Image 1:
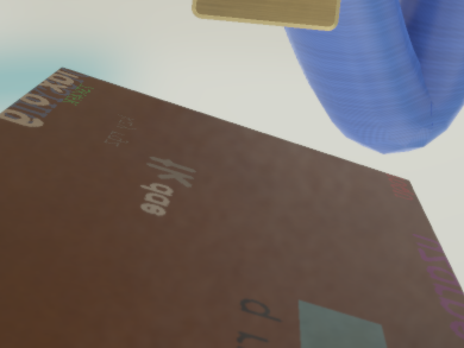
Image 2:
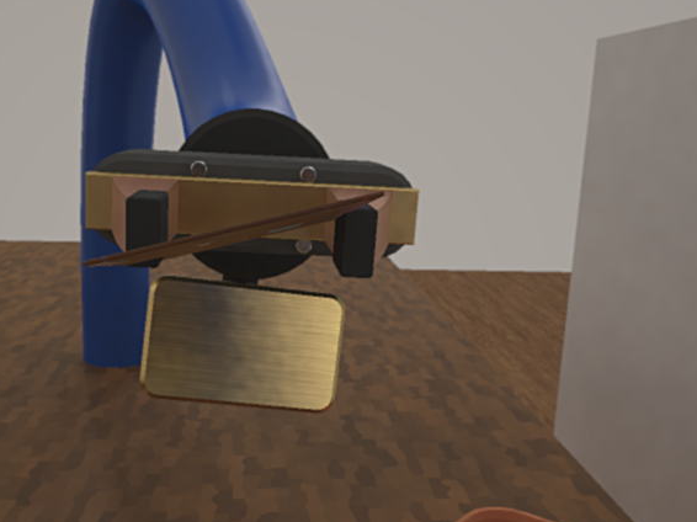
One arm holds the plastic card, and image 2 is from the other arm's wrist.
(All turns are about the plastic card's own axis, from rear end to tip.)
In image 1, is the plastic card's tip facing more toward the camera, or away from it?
away
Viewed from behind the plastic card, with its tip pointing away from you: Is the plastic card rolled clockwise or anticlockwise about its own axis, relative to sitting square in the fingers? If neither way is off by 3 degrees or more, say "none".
clockwise
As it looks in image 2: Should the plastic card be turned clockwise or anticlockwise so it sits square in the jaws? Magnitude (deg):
clockwise, 16 degrees
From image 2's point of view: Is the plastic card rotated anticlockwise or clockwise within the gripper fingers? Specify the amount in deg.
anticlockwise, 16 degrees
